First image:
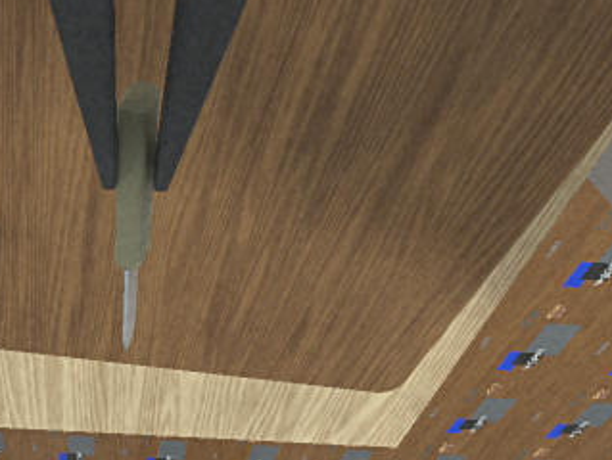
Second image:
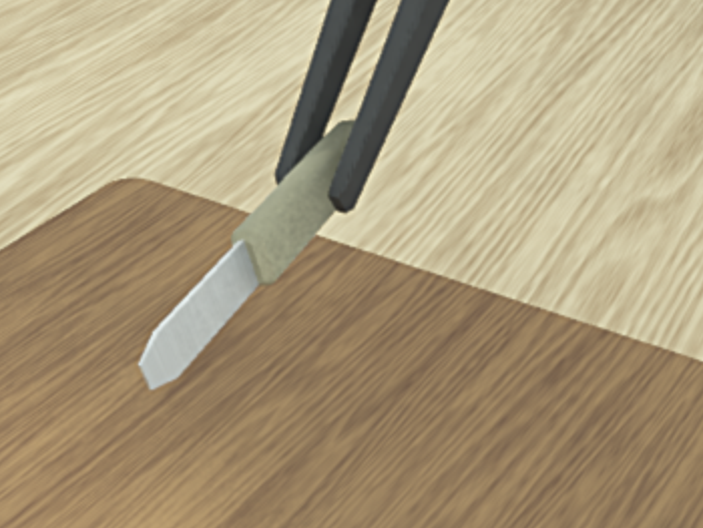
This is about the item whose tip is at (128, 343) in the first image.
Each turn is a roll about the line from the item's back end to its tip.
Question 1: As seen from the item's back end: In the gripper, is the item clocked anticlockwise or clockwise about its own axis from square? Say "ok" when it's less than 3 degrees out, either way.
Clockwise
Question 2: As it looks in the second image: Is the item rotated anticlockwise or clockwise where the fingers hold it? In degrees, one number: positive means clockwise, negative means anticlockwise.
-17
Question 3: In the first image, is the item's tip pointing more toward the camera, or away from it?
Away
